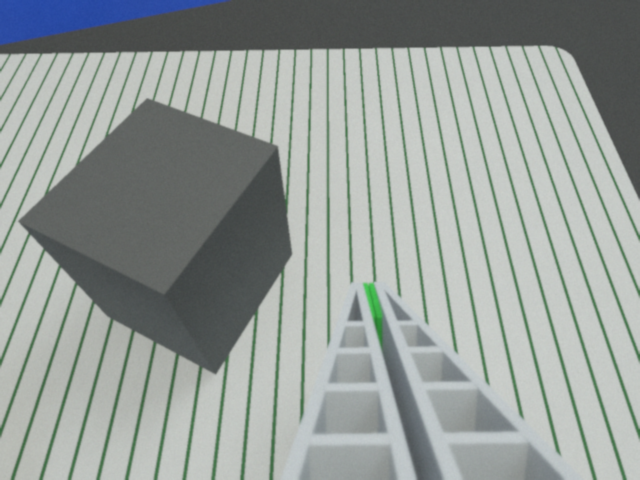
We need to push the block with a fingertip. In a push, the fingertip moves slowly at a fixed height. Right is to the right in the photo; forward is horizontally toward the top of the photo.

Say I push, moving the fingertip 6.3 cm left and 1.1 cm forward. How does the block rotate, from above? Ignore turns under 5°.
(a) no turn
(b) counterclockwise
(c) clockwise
c

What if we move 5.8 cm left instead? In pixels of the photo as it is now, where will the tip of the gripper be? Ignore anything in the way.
(138, 311)

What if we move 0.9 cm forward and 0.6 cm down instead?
(364, 289)

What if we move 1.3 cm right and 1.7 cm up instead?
(432, 275)

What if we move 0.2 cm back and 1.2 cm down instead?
(365, 334)

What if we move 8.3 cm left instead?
(41, 312)

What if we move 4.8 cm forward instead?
(359, 166)
